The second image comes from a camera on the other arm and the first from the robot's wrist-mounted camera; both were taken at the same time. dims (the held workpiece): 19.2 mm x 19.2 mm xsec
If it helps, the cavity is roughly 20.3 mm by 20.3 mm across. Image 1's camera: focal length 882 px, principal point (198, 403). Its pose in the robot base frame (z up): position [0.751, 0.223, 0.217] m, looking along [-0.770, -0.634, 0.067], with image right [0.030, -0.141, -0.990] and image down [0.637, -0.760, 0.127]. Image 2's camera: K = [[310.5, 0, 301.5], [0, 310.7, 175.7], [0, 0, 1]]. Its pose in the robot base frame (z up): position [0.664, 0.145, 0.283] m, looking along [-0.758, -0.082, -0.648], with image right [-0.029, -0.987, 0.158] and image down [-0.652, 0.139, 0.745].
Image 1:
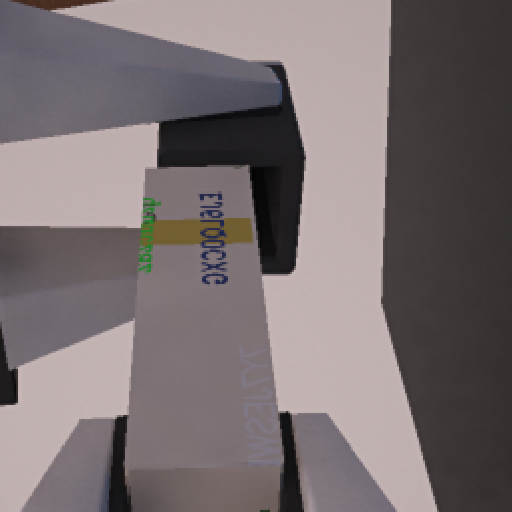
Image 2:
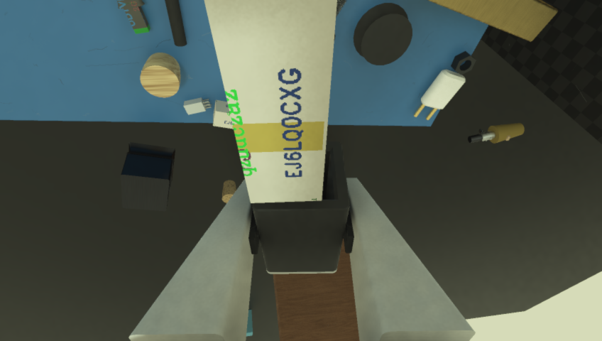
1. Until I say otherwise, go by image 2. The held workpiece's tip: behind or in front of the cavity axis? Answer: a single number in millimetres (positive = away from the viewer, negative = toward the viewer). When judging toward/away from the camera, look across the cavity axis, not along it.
-6.4
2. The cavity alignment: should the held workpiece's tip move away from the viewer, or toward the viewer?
away
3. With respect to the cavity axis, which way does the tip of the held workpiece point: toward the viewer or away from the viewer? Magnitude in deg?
0.0°
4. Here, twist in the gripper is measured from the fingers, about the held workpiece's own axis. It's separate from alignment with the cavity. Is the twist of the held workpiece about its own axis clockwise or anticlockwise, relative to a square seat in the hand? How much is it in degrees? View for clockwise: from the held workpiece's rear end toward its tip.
0.0°
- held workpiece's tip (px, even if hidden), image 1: (198, 212)
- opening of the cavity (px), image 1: (229, 215)
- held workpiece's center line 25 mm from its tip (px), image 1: (199, 283)
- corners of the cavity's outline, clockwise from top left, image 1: (179, 169), (283, 169), (276, 259), (180, 259)
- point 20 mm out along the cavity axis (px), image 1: (234, 269)
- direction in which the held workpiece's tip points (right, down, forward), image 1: [-0.01, -0.66, 0.75]
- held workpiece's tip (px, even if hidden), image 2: (286, 175)
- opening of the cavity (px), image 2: (300, 172)
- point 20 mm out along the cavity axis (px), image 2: (300, 124)
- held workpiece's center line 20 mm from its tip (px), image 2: (282, 122)
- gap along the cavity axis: 6.2 mm
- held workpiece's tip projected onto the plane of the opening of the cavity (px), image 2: (286, 188)
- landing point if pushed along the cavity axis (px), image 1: (197, 196)
